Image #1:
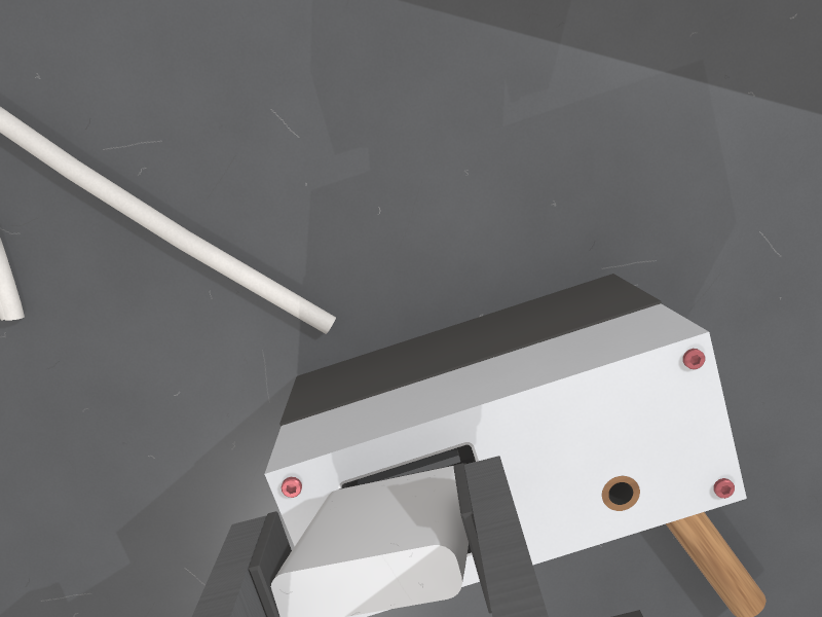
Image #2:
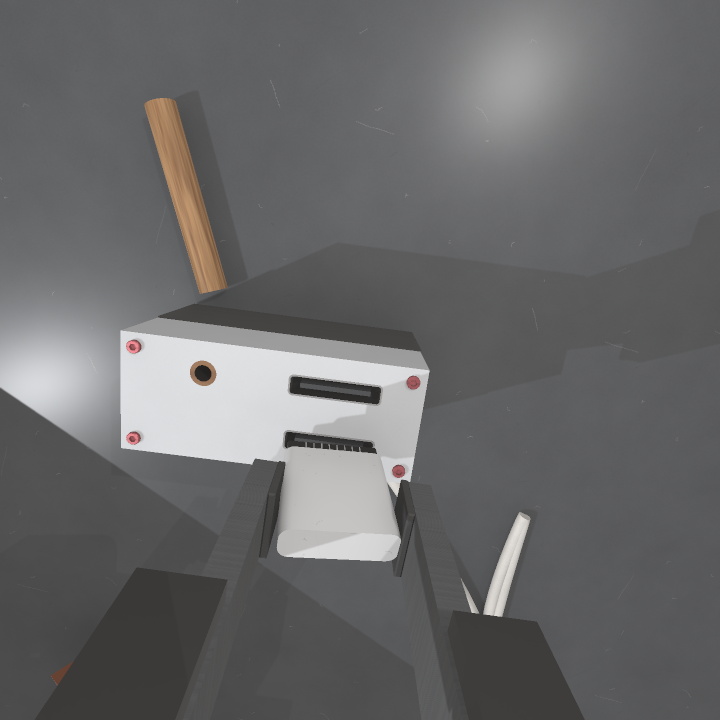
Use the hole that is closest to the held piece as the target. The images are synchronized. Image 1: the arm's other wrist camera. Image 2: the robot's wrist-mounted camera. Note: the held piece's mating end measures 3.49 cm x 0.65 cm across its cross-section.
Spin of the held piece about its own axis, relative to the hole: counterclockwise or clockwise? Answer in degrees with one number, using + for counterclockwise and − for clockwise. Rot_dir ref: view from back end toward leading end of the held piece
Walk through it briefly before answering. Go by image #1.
Across its leading end, its midline runs from [339, 500] to [470, 474]
Matched to the hole, that would run from [340, 503] to [469, 471]
So it's rolled about 3° clockwise
Final answer: -3

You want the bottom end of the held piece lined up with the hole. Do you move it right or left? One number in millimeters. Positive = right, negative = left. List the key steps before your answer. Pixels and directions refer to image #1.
Leading end at [403, 487], hole at [409, 476]
Gap along the axis ≈ 5.1 mm
Pushed straight in, it lands at [403, 478]
Its miss has a component of 6.0 px left
Scale that way ≈ 3.82 px/mm
Offset = 6.0 / 3.82 = 1.6 mm
Final answer: 1.6

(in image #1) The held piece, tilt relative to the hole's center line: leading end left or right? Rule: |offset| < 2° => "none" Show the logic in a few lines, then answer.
Leading end at [403, 487]
30 mm back along its center line: [382, 542]
If it were straight, that would be at [408, 555]
The difference has a component of 25.3 px left
At about 4.7 px/mm, that's 25.3 / 4.7 = 5.4 mm
Its back end leans asin(5.4 / 30) = 10° that way, so its leading end points right
Final answer: right

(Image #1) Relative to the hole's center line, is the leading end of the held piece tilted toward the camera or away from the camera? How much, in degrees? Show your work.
Leading end at [403, 487]
30 mm back along its center line: [382, 542]
If it were straight, that would be at [408, 555]
The difference has a component of 13.6 px toward the camera
At about 4.18 px/mm, that's 13.6 / 4.18 = 3.3 mm
Its back end leans asin(3.3 / 30) = 6° that way, so its leading end points away from the camera
Final answer: away, 6°
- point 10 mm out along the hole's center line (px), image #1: [410, 494]
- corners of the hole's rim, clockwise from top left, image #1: [340, 484], [470, 443], [477, 467], [349, 508]
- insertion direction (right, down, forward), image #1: [-0.04, -0.24, 0.97]
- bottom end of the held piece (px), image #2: [331, 450]
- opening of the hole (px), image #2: [328, 445]
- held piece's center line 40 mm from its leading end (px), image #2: [338, 526]
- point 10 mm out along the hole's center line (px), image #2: [326, 456]
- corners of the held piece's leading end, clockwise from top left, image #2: [288, 439], [376, 447], [373, 461], [286, 453]
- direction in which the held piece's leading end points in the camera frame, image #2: [-0.11, -0.40, 0.91]
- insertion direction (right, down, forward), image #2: [0.02, -0.25, 0.97]
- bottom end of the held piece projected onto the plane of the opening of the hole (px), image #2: [332, 445]
